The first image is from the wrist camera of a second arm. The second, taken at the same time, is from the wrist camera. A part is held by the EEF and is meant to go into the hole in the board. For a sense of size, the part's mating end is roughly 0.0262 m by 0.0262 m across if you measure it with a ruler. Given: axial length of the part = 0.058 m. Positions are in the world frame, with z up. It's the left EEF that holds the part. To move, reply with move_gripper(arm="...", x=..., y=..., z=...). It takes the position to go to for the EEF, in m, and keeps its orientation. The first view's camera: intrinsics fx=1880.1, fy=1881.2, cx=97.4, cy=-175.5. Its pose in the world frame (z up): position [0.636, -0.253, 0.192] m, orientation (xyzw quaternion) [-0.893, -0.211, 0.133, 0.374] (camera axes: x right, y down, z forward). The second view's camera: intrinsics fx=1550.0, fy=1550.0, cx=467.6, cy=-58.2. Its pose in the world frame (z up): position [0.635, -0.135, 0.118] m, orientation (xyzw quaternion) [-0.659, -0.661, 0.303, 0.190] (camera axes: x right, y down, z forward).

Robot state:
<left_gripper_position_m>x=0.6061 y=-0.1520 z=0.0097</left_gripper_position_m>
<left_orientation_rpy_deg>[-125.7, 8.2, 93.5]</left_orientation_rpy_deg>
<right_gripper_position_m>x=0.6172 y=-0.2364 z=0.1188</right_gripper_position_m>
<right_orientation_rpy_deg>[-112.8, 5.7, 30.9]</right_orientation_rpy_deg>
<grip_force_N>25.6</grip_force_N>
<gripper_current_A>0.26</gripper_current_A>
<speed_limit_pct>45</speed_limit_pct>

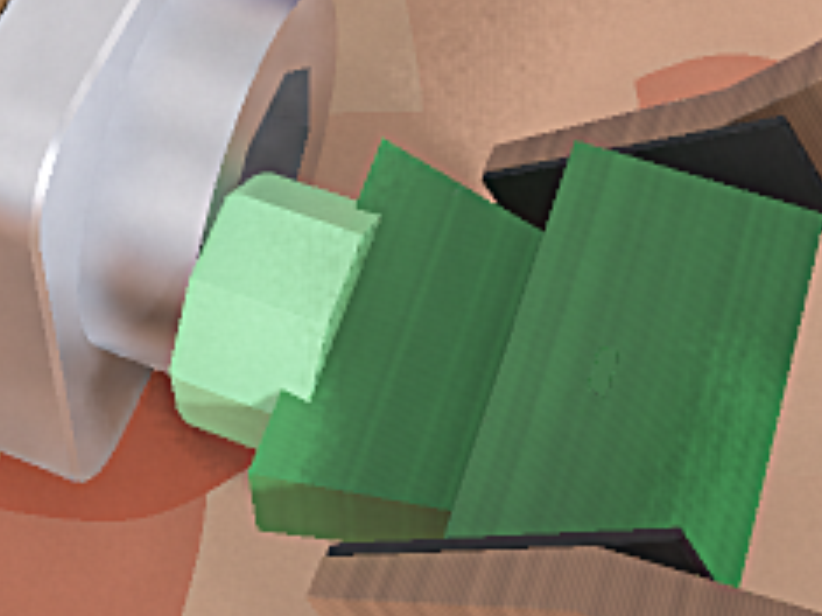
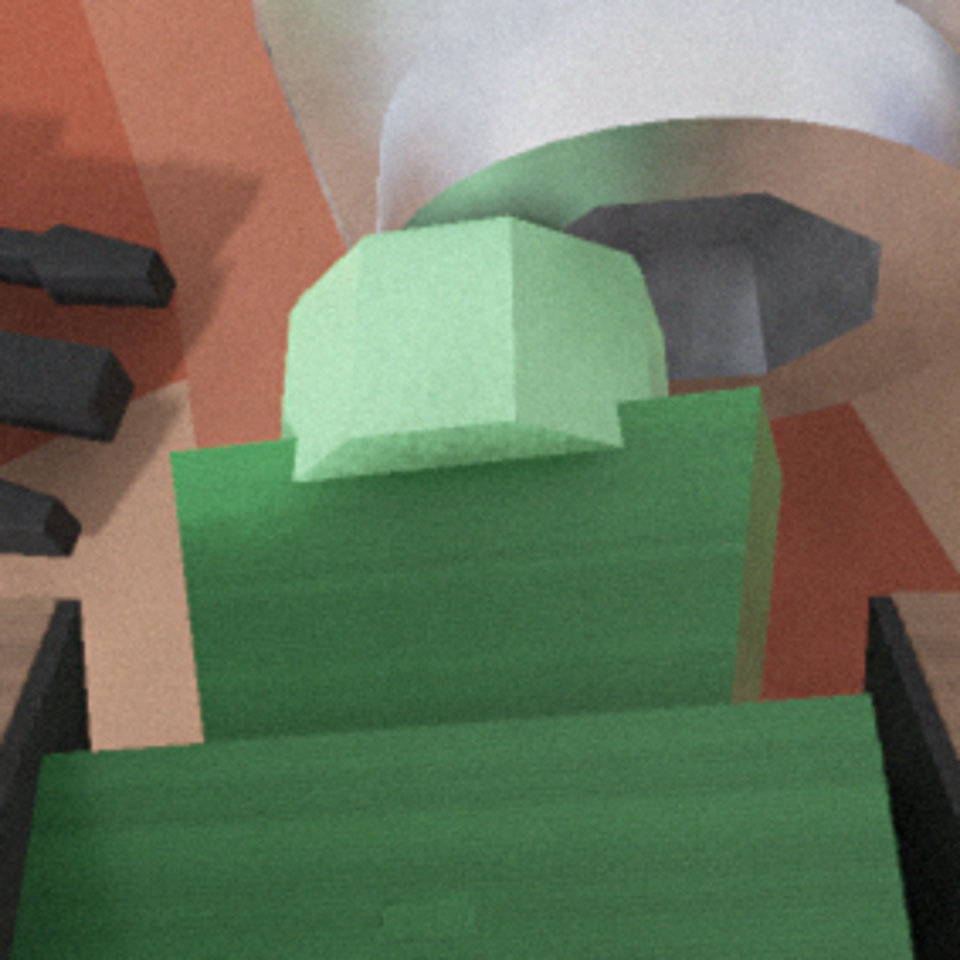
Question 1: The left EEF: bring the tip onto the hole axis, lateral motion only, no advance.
move_gripper(arm="left", x=0.6051, y=-0.1362, z=0.0088)
